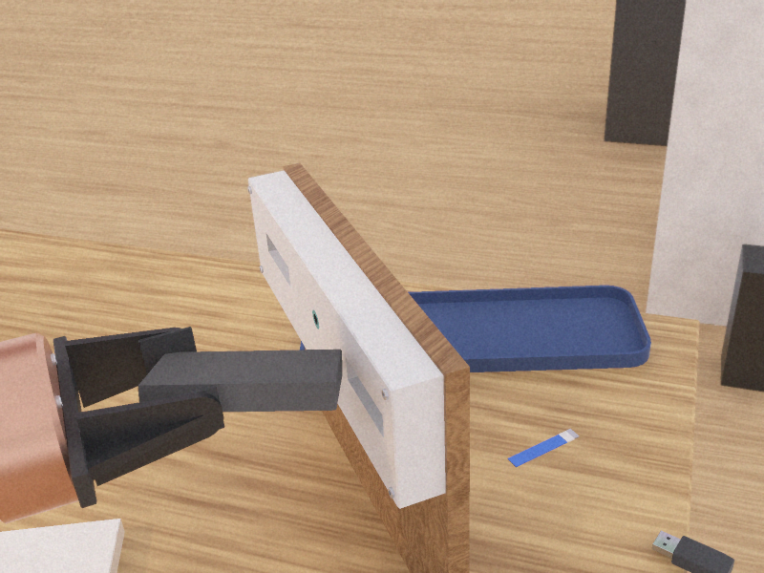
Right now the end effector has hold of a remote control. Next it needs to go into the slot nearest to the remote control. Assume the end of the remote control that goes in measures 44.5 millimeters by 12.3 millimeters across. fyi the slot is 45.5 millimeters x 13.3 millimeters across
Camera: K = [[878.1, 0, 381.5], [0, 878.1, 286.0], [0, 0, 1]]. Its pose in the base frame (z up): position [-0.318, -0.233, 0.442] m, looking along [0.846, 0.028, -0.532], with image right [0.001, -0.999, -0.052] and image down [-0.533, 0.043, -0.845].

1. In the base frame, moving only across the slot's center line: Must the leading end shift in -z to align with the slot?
Yes
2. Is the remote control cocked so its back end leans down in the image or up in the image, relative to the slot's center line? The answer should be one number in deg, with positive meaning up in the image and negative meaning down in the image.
15
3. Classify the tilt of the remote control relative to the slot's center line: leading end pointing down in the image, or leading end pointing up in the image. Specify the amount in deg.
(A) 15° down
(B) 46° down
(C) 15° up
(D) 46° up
A
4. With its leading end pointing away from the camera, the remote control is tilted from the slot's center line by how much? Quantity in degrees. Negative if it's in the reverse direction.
-17
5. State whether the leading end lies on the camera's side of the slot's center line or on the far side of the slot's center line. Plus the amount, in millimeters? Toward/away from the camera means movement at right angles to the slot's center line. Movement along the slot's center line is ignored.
Camera's side, 9.5 mm
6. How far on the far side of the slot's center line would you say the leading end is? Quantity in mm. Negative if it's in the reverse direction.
-9.5
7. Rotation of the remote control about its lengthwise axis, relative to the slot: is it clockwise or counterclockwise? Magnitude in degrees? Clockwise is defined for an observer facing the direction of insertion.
Counterclockwise, 18°
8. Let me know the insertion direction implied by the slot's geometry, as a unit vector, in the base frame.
[0.38, -0.93, 0.00]
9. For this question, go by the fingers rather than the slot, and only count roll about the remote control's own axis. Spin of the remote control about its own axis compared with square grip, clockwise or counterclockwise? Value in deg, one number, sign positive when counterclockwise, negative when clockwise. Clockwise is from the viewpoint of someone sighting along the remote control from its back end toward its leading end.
14
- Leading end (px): (339,378)
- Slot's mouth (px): (364,396)
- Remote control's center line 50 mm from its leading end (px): (224,380)
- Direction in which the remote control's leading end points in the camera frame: [1.00, -0.02, -0.02]
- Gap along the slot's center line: 10.8 mm
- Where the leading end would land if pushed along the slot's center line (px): (362,371)
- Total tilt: 23°
